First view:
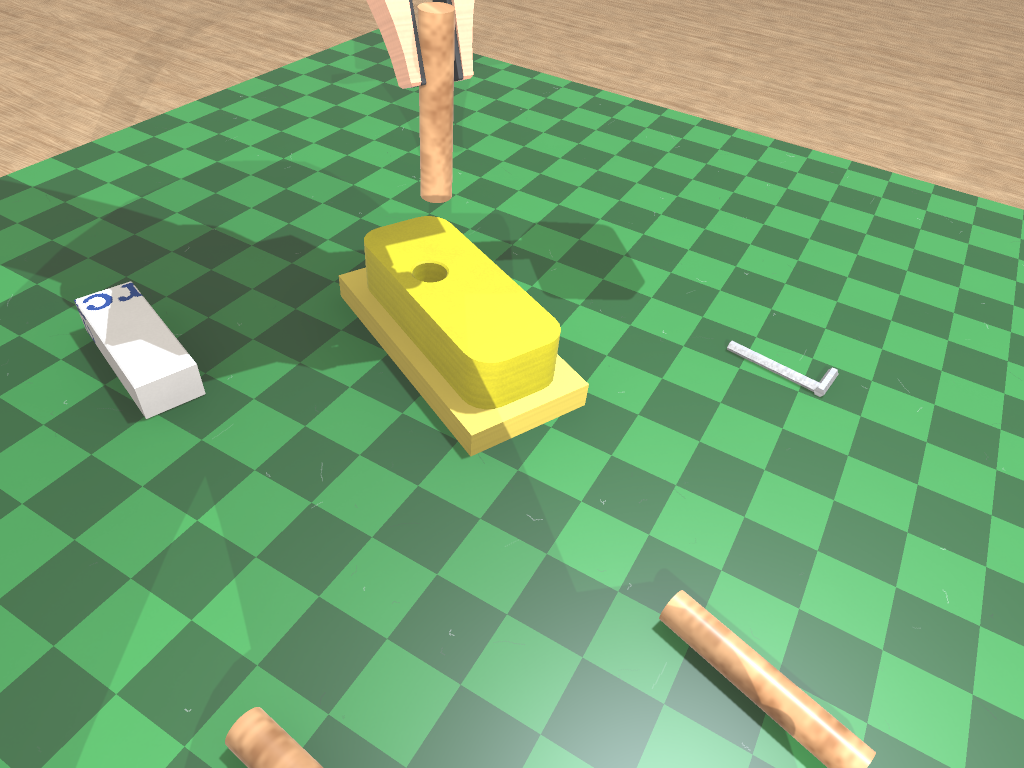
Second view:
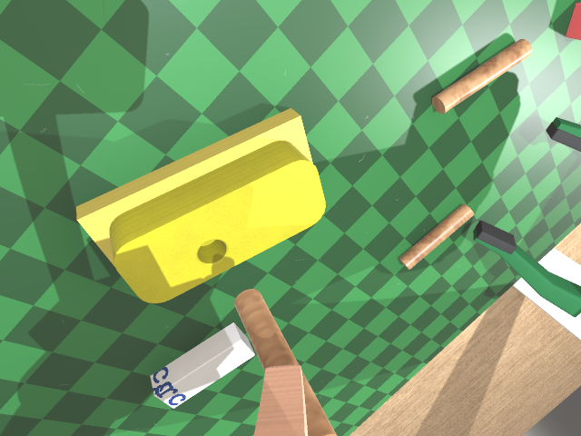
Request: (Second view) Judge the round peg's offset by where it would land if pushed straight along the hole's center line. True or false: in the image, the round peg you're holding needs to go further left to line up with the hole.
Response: True
